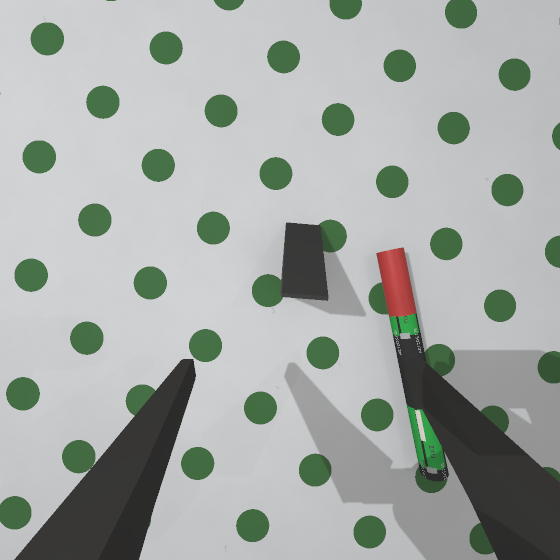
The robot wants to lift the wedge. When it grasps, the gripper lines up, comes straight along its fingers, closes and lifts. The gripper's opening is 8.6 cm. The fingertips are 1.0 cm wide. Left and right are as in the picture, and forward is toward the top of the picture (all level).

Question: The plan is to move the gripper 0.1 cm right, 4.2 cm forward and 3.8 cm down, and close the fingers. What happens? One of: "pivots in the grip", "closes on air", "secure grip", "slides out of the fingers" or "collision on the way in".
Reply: secure grip

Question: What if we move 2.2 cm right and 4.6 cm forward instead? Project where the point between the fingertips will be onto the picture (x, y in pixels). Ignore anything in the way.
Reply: (354, 253)

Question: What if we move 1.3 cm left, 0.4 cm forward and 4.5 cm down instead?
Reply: (271, 335)

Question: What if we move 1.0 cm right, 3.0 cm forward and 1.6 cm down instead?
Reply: (319, 291)

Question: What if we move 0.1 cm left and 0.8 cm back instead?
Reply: (298, 385)

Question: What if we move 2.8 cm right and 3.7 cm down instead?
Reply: (346, 345)

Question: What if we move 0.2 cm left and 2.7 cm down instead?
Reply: (292, 349)

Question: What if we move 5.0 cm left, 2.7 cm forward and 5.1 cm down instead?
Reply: (208, 294)

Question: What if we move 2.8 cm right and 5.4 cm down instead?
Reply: (340, 338)
